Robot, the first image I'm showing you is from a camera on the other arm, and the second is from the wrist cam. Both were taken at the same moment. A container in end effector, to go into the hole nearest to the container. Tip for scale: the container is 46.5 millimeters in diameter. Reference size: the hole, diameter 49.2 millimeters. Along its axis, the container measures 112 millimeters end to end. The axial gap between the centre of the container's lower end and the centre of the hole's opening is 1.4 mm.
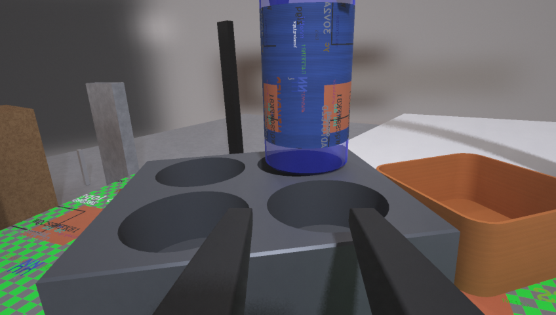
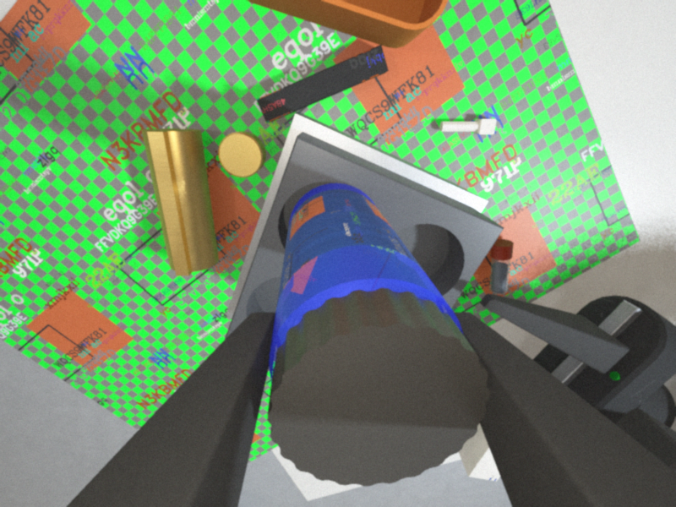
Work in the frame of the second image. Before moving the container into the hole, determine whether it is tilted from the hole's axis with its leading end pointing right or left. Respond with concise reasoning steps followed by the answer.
Leading end at (334, 227)
50 mm back along its center line: (345, 272)
If it were straight, that would be at (338, 271)
The difference has a component of 7.8 px right
At about 2.69 px/mm, that's 7.8 / 2.69 = 2.9 mm
Its rear end leans asin(2.9 / 50) = 3° that way, so its leading end points left
=> left
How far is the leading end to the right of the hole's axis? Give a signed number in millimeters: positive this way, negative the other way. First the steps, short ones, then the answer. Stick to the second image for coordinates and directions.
Leading end at (334, 227), hole at (325, 229)
Gap along the axis ≈ 1.4 mm
Pushed straight in, it lands at (334, 226)
Its miss has a component of 9.1 px right
Scale that way ≈ 1.93 px/mm
Offset = 9.1 / 1.93 = 4.7 mm
=> +4.7
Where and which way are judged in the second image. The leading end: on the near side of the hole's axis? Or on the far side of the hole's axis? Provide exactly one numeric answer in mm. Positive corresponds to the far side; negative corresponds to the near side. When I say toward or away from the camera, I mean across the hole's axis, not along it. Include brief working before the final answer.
The second image: leading end at (334, 227), hole at (325, 229)
The first image: leading end at (305, 160), hole at (299, 161)
Let g be the gap along the axis, d the offset away from the second image's camera, and s the offset to the right in the second image
s ≈ 4.7 mm
In the second image it looks -0.9 mm out along the axis: 0.33 g + 0.94 d - 0.04 s = -0.9
In the first image it looks 0.4 mm out along the axis: 0.95 g - 0.18 d - 0.25 s = 0.4
Solving: g = 1.4 mm, d = -1.3 mm
=> -1.3
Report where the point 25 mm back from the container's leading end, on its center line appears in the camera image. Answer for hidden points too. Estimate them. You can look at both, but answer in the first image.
(306, 118)
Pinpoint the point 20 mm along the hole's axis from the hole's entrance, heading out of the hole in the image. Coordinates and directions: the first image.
(298, 128)
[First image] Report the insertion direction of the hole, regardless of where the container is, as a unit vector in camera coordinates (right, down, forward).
[0.05, 0.96, 0.27]
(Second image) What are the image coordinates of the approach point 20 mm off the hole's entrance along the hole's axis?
(325, 243)
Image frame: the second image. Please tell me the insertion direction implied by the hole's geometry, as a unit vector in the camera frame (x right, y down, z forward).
[-0.03, -0.40, 0.92]
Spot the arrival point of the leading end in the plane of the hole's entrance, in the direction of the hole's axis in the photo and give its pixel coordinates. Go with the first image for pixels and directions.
(305, 163)
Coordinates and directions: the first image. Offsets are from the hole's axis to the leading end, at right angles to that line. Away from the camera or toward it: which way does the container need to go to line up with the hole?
away
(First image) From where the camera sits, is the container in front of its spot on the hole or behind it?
in front
